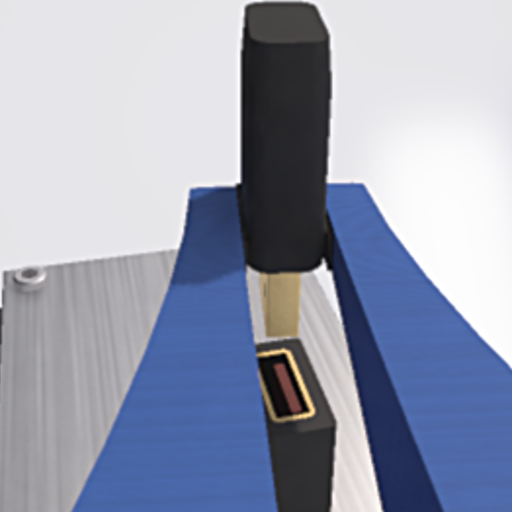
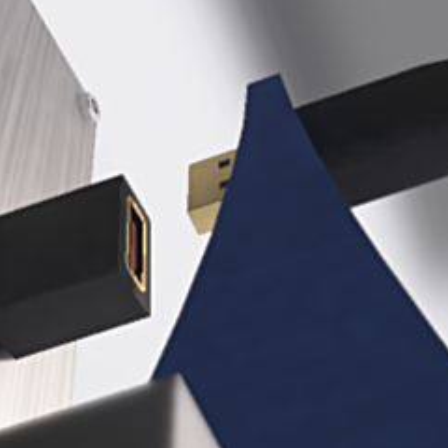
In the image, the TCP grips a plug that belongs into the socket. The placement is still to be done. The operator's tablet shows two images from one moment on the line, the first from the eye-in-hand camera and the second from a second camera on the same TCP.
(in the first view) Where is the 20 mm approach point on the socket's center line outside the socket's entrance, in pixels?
(284, 264)
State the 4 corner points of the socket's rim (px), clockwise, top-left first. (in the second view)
(129, 198), (143, 221), (142, 288), (127, 265)
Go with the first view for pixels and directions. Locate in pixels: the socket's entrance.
(281, 384)
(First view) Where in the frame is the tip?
(278, 310)
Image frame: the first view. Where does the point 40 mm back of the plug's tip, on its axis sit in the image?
(284, 42)
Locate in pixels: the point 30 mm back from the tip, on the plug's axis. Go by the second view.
(396, 130)
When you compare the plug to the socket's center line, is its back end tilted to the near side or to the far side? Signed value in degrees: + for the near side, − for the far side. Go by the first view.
0
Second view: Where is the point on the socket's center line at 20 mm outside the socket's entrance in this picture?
(275, 196)
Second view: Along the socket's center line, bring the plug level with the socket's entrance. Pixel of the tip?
(139, 216)
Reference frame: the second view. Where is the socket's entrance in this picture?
(135, 242)
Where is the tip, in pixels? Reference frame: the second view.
(192, 198)
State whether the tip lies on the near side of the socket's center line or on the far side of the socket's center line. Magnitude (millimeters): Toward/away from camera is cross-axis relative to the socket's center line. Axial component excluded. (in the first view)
Far side, 5.7 mm
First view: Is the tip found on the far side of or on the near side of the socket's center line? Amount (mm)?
Far side, 5.7 mm
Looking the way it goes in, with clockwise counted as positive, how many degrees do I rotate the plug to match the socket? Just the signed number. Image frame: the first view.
-10
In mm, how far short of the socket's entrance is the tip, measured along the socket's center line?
8.1 mm
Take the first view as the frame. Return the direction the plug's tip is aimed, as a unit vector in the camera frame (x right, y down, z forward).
[-0.01, 0.91, 0.42]
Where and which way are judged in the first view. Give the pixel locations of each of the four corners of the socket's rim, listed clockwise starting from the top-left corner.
(254, 357), (286, 352), (311, 413), (276, 419)
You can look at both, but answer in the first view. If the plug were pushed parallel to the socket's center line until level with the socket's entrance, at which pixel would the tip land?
(277, 355)
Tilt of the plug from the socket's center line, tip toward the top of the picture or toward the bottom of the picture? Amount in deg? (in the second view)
0°
